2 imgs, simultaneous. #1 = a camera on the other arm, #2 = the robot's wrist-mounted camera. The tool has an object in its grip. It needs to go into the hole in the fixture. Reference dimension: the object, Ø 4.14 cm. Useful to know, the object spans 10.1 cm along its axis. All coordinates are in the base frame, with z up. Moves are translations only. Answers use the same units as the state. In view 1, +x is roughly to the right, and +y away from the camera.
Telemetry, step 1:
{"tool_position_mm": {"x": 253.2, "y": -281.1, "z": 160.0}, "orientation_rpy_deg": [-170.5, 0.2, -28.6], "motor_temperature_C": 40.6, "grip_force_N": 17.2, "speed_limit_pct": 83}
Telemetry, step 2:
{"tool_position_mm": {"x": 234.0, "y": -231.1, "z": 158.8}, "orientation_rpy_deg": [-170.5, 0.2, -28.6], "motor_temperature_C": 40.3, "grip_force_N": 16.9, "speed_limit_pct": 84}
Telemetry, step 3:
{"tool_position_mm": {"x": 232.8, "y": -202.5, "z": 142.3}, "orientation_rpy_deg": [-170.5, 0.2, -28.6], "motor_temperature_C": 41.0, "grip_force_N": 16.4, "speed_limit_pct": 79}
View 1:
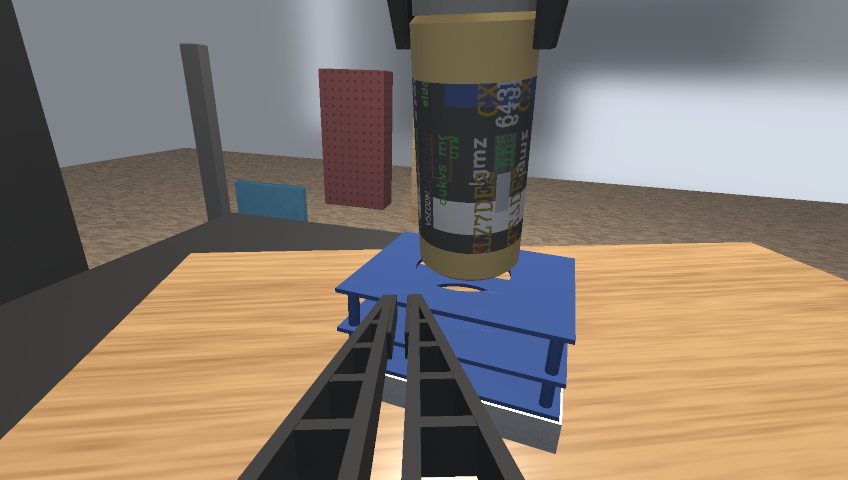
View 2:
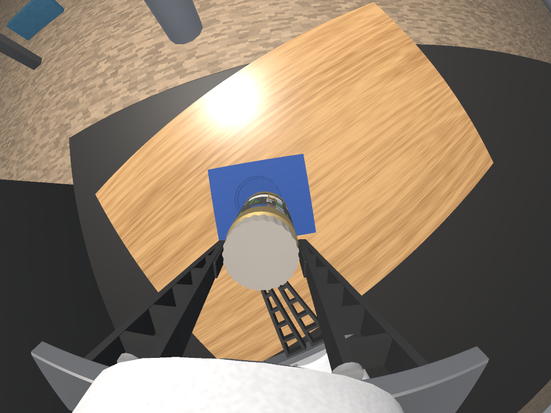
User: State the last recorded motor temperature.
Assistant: 41.0 C
